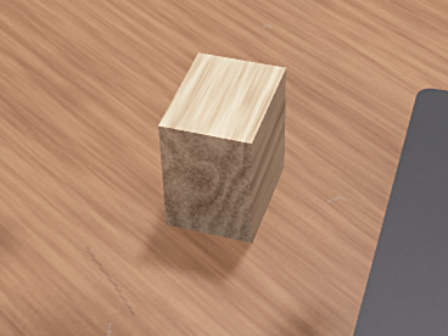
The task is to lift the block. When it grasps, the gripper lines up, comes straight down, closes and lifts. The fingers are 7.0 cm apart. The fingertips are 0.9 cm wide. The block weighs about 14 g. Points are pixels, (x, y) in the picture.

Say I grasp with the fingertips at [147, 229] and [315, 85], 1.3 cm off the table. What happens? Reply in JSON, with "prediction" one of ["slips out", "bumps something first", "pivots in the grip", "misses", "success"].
{"prediction": "success"}
